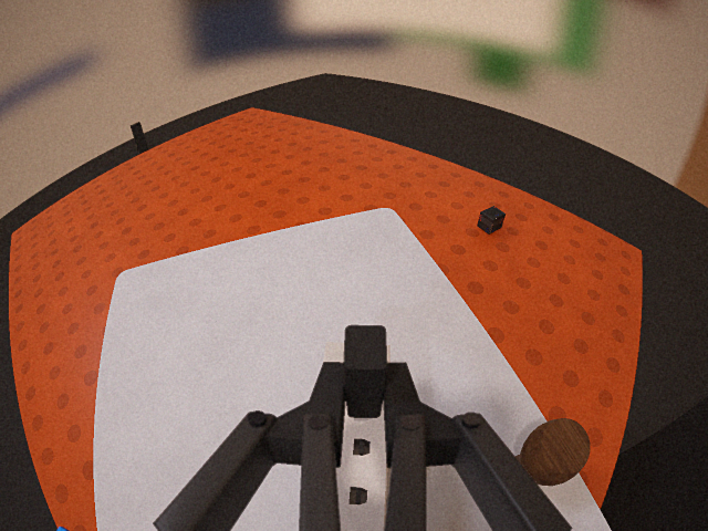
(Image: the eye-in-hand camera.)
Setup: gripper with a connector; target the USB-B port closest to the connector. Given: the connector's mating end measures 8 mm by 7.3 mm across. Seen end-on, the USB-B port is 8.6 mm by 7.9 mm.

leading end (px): [364, 411]
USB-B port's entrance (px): [361, 447]
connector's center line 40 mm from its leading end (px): [365, 363]
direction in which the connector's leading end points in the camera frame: [0.02, 0.71, 0.70]
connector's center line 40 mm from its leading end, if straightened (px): [366, 360]
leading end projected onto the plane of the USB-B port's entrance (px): [362, 438]
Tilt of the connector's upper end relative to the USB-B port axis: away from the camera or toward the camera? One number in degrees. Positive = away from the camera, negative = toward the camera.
-1
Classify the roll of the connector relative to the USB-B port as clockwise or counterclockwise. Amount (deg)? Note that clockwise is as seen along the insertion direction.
counterclockwise, 3°
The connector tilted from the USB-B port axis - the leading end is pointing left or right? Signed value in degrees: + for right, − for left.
1
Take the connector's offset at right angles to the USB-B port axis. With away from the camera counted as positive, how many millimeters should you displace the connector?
-4 mm
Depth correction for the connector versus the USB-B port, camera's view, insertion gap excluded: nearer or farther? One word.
nearer
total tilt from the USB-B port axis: 1°
